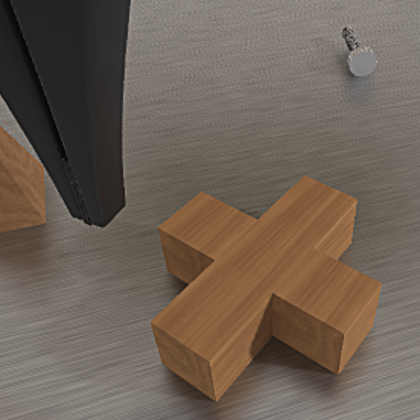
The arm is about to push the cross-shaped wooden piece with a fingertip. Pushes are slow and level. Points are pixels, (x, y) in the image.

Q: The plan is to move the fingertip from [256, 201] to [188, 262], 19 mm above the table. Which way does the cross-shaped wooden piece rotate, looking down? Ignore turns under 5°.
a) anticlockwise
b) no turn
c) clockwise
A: a
